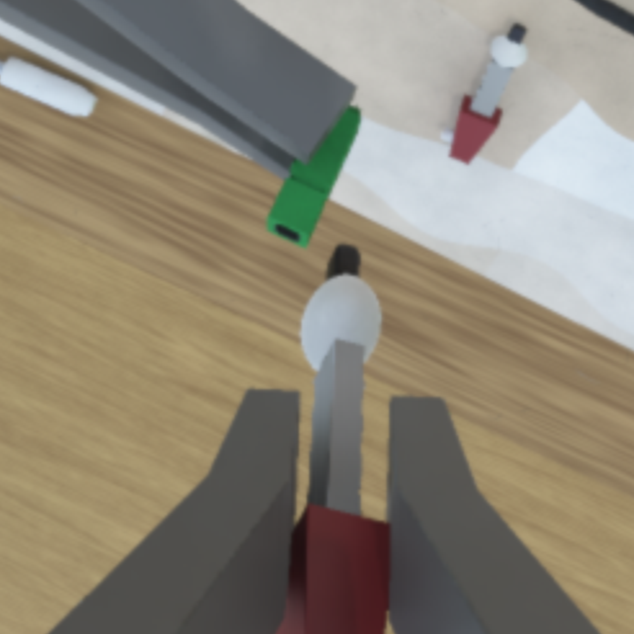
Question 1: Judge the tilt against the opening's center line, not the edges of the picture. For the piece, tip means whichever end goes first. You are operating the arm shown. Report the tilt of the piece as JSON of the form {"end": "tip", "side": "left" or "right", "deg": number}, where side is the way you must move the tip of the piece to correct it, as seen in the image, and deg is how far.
{"end": "tip", "side": "right", "deg": 15}
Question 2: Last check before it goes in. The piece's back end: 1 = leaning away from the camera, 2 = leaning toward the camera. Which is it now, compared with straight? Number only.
2
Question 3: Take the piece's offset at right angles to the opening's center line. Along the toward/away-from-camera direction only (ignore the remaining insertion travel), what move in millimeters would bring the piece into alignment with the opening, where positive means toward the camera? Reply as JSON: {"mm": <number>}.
{"mm": -35.4}
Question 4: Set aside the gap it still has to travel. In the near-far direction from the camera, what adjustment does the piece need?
Move it farther from the camera.
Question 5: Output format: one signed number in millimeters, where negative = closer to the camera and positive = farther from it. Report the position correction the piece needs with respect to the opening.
35.4
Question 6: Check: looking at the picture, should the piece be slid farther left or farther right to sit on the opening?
Farther left
